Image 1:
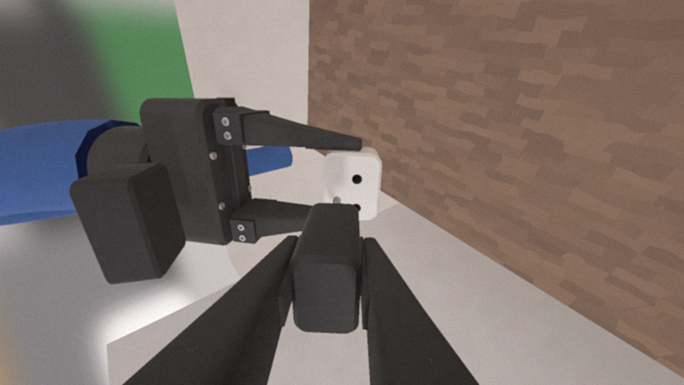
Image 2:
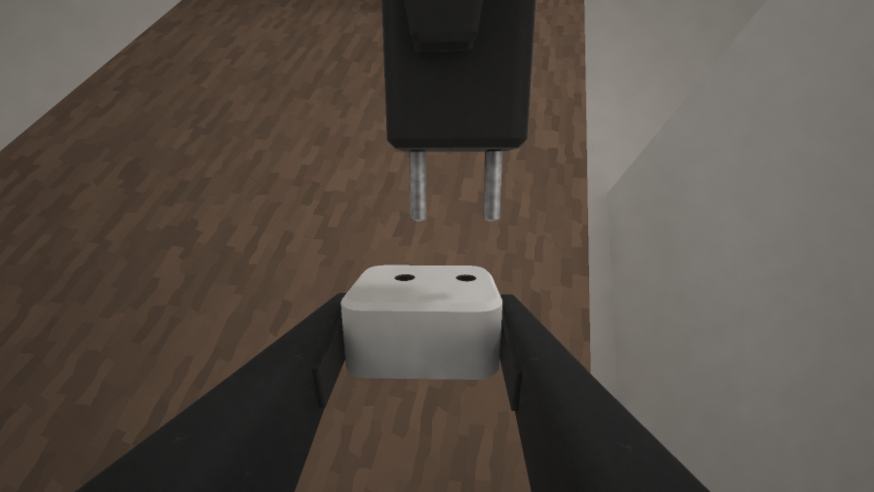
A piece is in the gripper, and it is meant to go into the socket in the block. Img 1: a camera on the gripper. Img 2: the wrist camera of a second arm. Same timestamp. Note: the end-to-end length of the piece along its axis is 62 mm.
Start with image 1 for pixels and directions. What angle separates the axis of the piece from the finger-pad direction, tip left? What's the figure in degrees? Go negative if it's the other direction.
-1
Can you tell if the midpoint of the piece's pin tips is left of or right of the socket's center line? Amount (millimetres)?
left, 11 mm
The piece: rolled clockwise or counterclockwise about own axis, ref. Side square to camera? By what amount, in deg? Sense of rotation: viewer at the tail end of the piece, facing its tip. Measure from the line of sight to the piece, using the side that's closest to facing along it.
counterclockwise, 7 deg
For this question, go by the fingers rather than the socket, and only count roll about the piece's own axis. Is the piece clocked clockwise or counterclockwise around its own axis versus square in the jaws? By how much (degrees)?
0 deg
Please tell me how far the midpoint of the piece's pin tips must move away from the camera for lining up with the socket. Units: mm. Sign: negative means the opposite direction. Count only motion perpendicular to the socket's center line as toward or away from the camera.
-6
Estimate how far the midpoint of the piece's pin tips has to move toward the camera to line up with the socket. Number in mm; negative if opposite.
6
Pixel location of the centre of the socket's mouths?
(356, 194)
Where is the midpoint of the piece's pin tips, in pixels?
(336, 215)
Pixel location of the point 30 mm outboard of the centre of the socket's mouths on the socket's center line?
(357, 215)
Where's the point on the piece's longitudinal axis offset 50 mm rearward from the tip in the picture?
(328, 276)
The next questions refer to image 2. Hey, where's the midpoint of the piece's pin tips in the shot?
(454, 219)
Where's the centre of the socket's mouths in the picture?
(435, 277)
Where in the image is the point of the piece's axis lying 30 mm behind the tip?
(456, 96)
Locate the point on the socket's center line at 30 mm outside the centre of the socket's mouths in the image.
(435, 178)
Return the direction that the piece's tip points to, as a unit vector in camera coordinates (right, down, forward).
[0.00, 0.97, 0.24]
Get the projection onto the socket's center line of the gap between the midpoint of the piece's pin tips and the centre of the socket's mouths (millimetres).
20 mm
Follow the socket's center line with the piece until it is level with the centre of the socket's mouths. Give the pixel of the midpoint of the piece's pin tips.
(454, 290)
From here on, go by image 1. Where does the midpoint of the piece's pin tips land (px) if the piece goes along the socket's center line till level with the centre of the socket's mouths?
(338, 201)
